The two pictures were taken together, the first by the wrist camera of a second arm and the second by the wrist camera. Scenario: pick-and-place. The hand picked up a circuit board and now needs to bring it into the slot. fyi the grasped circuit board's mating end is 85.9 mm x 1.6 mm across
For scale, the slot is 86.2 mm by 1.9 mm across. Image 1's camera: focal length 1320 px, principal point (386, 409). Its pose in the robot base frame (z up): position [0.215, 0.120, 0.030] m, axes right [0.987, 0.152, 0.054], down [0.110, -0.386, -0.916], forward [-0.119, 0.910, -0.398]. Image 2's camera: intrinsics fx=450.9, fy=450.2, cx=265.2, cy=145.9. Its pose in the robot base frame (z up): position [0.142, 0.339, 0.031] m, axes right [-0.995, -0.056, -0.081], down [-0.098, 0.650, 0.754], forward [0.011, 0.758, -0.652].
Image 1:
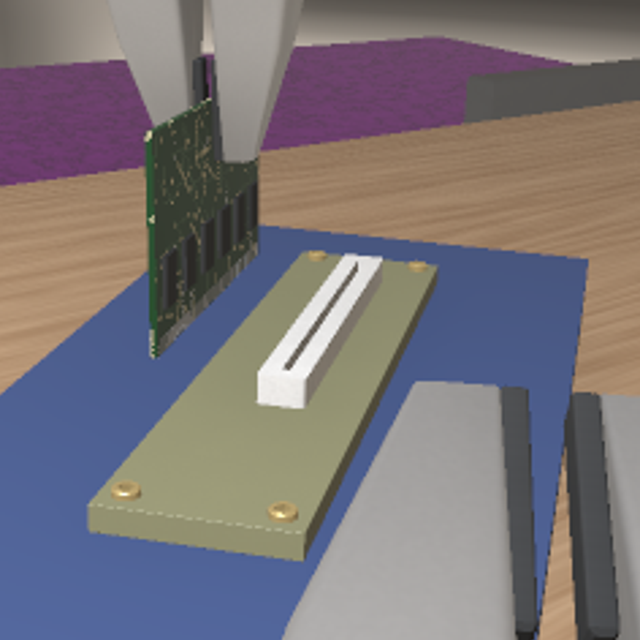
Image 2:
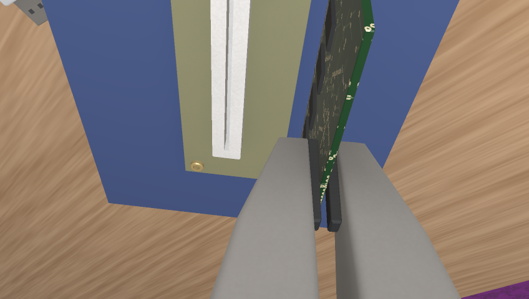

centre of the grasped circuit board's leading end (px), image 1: (211, 300)
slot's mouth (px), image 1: (328, 308)
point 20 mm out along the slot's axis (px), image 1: (331, 231)
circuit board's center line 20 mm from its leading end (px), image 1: (210, 221)
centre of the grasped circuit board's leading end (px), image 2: (320, 52)
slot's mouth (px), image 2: (228, 63)
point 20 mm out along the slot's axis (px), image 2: (219, 107)
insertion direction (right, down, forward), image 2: [0.08, -0.75, 0.65]
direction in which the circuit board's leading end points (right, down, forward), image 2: [0.07, -0.77, 0.64]
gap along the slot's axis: 2.5 mm
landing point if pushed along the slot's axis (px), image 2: (320, 46)
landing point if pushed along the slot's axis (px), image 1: (211, 309)
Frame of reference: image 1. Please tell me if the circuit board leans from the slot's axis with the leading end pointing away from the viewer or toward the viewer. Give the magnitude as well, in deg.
1 degree toward
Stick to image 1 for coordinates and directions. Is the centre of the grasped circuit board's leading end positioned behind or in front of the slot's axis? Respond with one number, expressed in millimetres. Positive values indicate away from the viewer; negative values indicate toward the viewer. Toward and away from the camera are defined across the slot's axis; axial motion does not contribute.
-3.2
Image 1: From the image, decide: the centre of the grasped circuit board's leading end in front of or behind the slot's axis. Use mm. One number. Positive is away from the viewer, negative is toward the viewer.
-3.2
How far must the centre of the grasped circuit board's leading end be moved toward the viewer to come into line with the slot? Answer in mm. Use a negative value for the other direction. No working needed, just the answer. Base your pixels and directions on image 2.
-10.3
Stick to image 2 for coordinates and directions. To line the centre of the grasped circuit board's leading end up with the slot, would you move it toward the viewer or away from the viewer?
away
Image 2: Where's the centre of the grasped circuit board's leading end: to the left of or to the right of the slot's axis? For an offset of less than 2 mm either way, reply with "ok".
right
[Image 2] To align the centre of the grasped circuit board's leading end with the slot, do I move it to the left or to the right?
left
